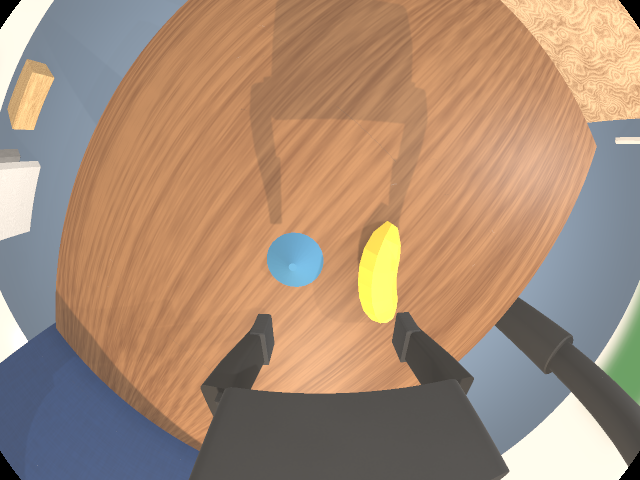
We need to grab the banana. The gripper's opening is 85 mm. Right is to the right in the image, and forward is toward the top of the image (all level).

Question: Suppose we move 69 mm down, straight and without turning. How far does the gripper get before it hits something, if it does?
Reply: About 39 mm

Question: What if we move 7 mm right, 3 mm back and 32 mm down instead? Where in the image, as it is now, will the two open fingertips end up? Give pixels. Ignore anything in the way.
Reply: (288, 310) and (390, 309)

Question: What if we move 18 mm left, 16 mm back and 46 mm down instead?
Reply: (263, 314) and (358, 315)
